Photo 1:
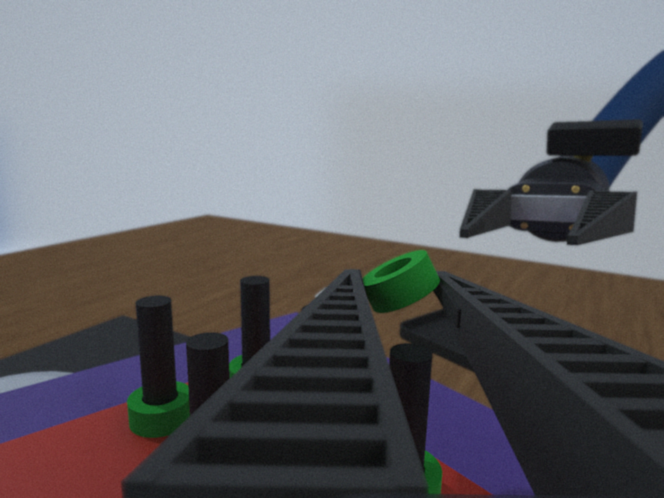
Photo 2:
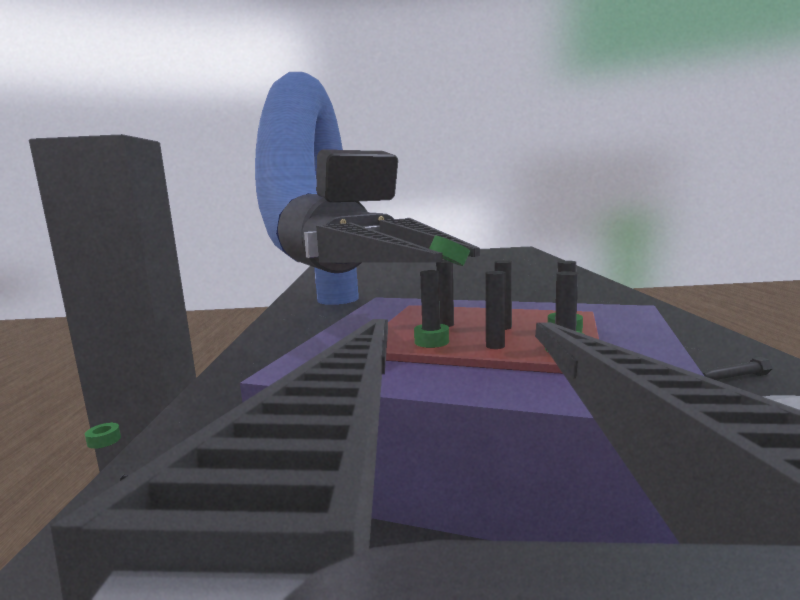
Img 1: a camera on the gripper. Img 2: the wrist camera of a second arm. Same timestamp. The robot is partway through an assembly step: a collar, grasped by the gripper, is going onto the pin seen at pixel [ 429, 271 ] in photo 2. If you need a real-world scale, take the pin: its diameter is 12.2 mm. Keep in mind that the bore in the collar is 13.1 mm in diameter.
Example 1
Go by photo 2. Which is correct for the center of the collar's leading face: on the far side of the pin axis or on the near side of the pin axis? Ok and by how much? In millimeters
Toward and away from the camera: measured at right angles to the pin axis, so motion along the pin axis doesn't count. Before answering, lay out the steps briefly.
Photo 2: leading end at [445, 258], pin at [429, 271]
Photo 1: leading end at [406, 294], pin at [411, 352]
Let g be the gap along the axis, d the offset away from photo 2's camera, and s the offset to the right in photo 2
s ≈ 10.5 mm
In photo 2 it looks 7.6 mm out along the axis: 0.98 g + 0.17 d = 7.6
In photo 1 it looks 17.7 mm out along the axis: 0.9 g - 0.39 d + 0.18 s = 17.7
Solving: g = 10.6 mm, d = -16.2 mm
So: near side, 16.2 mm

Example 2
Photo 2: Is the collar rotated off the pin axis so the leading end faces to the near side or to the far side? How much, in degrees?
near side, 13°

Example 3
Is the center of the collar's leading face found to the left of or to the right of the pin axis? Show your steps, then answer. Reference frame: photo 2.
Leading end at [445, 258], pin at [429, 271]
Gap along the axis ≈ 10.6 mm
Pushed straight on, it lands at [446, 275]
Its miss has a component of 16.6 px right
Scale that way ≈ 1.59 px/mm
Offset = 16.6 / 1.59 = 10.4 mm
So: right

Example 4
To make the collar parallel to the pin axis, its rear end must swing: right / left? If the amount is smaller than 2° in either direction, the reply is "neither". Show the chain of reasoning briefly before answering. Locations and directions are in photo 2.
Leading end at [445, 258]
10 mm back along its center line: [452, 243]
If it were straight, that would be at [445, 242]
The difference has a component of 7.1 px right
At about 1.66 px/mm, that's 7.1 / 1.66 = 4.3 mm
Its rear end leans asin(4.3 / 10) = 25° that way, so its leading end points left
So: left
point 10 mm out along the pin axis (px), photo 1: [413, 319]
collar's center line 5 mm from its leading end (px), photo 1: [399, 281]
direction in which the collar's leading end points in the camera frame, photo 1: [0.45, 0.88, 0.14]
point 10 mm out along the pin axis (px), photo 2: [428, 256]
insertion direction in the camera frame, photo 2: [0.05, 0.97, 0.23]
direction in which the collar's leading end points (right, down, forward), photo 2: [-0.40, 0.91, 0.03]
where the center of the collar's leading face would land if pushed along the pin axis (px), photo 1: [404, 325]

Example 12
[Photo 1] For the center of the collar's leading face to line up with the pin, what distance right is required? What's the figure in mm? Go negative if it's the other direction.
2.5
